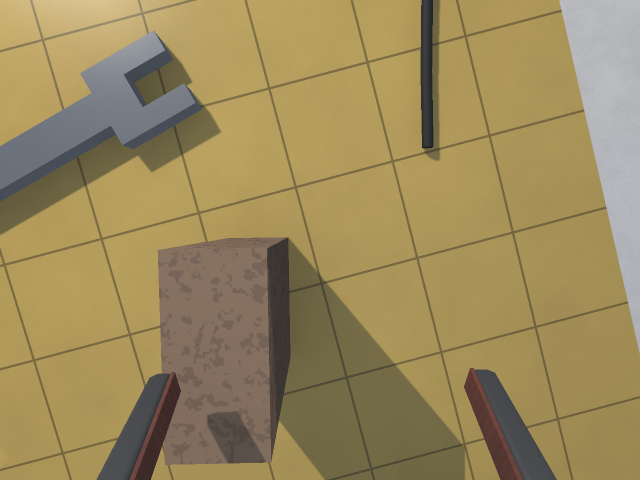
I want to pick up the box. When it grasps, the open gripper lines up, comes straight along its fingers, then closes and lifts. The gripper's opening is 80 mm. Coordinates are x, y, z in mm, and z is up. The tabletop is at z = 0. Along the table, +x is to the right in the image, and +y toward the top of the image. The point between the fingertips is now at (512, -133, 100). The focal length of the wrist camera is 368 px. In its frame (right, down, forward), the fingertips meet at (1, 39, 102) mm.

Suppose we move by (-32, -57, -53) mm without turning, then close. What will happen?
The fingers miss it, and close on air.
